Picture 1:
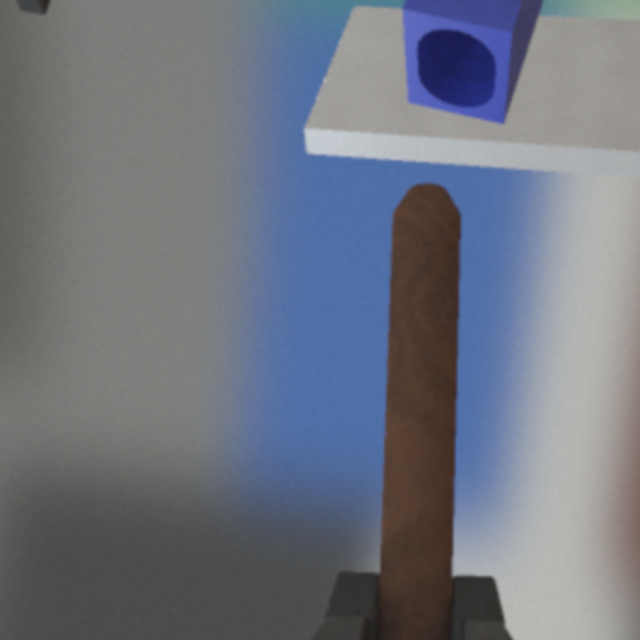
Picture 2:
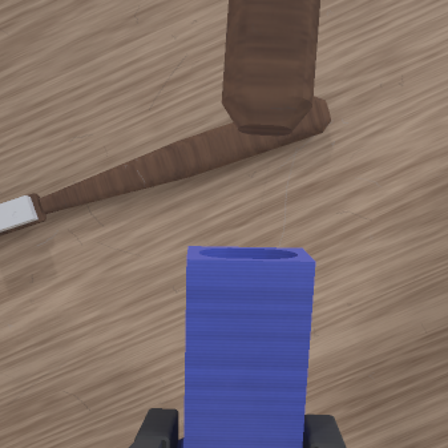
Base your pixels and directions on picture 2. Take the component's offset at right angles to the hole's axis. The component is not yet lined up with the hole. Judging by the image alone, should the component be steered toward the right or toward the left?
Toward the left
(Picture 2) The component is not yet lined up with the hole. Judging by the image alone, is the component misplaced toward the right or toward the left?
Toward the right
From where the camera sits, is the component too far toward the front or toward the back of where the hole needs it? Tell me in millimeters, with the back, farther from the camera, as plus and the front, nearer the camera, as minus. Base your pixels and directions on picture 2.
+1.6 mm
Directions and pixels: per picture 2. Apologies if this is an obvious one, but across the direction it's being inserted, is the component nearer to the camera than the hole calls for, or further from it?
further
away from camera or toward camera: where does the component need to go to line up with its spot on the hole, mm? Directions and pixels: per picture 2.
toward camera, 1.6 mm
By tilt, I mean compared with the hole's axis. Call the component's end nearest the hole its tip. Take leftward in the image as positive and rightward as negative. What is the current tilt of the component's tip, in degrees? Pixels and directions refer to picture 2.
1.6°
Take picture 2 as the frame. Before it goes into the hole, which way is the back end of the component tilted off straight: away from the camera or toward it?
The back end is tilted 15.4° away from the camera.
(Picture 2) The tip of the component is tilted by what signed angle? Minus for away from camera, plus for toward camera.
+15.4°
